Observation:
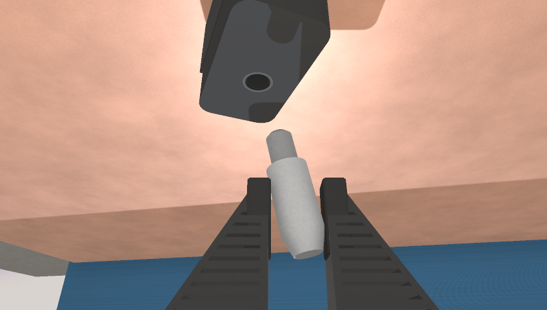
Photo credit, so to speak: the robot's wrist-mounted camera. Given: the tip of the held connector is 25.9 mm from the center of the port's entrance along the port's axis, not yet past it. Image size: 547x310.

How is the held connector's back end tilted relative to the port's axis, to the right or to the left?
Right
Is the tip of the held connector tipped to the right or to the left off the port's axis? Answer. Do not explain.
Left
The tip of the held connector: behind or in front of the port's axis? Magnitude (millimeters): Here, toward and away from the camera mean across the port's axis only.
2.2 mm in front
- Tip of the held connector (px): (278,134)
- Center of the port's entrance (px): (257,82)
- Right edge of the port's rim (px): (270,82)
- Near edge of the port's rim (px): (257,73)
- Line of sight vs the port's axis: 50.4°
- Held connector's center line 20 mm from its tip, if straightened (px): (278,184)
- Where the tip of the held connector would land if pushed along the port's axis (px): (277,79)
